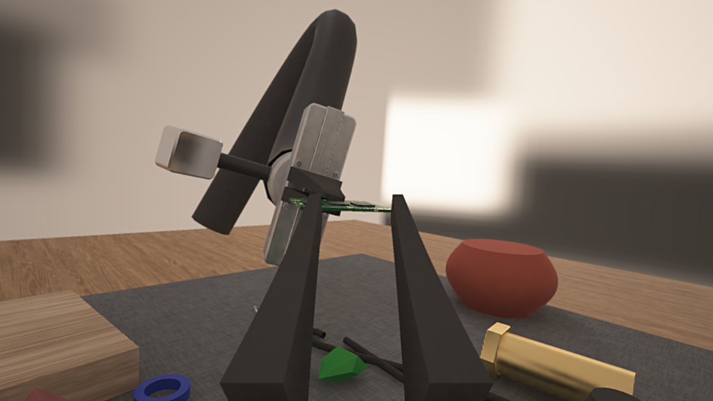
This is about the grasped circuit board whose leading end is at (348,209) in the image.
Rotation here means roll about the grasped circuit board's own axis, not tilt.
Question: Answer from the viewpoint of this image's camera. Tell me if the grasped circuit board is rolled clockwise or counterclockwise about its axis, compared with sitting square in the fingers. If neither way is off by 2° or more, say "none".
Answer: Counterclockwise
